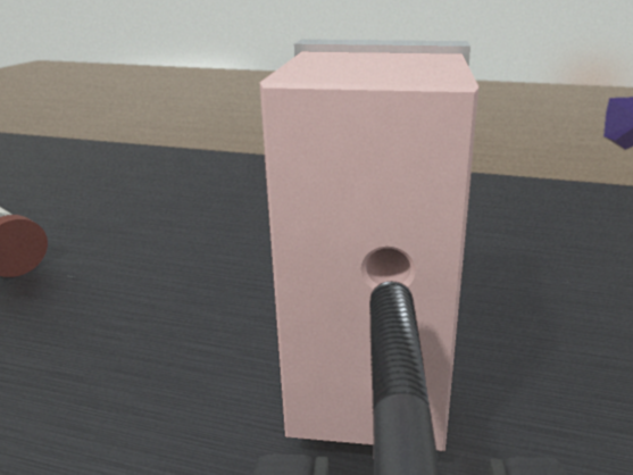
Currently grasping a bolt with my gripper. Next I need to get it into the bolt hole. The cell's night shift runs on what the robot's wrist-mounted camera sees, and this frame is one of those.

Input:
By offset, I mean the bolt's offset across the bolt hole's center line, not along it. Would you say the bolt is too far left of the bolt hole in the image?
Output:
No
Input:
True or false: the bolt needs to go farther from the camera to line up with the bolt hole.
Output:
False
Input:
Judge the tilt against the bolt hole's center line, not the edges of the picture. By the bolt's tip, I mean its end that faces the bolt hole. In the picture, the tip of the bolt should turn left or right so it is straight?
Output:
right
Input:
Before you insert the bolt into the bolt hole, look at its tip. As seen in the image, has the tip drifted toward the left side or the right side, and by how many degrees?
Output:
The left side, 5.5 degrees
